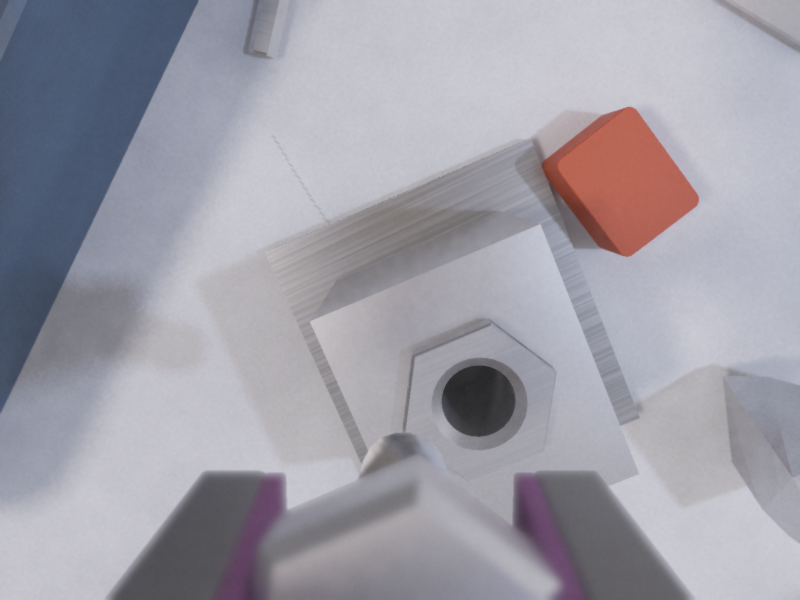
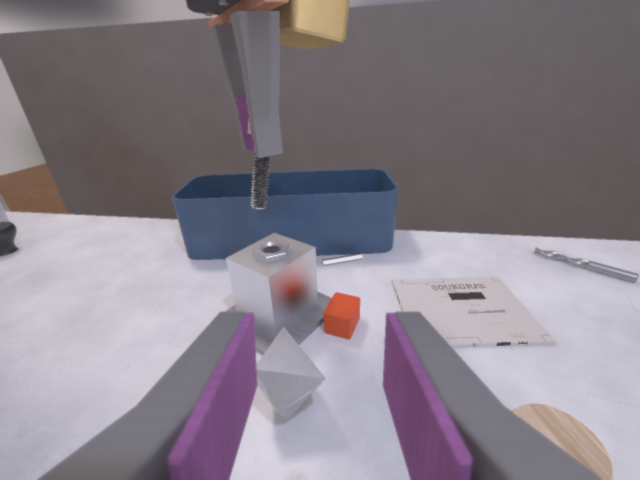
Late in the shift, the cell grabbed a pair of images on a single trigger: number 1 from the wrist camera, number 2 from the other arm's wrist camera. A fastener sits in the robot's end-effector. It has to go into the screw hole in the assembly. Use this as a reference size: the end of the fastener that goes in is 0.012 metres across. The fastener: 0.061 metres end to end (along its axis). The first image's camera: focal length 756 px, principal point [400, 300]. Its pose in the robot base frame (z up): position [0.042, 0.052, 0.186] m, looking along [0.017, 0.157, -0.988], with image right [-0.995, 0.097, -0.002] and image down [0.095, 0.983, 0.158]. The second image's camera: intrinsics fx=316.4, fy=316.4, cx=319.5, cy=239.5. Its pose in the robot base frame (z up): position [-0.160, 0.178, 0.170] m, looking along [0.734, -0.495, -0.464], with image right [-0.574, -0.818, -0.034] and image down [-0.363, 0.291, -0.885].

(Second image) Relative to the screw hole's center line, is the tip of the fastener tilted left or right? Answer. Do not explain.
Left

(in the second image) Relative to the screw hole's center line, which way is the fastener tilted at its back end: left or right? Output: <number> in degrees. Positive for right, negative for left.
+11

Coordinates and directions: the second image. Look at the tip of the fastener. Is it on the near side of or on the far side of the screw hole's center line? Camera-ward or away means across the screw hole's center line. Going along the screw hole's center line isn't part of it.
Far side

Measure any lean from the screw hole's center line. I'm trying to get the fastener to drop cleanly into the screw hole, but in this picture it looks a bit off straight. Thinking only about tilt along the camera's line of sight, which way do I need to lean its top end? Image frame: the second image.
Toward the camera

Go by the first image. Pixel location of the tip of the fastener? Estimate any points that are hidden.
[404, 473]

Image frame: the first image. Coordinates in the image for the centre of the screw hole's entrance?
[479, 404]

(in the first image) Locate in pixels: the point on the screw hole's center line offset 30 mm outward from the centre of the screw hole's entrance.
[501, 468]

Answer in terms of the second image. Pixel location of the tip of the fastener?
[258, 206]

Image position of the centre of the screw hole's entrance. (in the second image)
[271, 247]

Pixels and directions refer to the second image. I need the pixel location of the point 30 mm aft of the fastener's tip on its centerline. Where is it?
[261, 165]

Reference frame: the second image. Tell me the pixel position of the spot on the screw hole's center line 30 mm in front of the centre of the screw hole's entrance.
[266, 210]

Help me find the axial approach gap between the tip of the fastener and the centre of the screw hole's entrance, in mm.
28.3 mm

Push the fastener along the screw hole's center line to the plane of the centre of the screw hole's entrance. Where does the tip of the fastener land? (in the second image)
[263, 240]

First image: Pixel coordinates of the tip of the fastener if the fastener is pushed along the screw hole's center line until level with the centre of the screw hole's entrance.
[403, 412]

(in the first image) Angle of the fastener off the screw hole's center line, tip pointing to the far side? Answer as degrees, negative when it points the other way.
+11
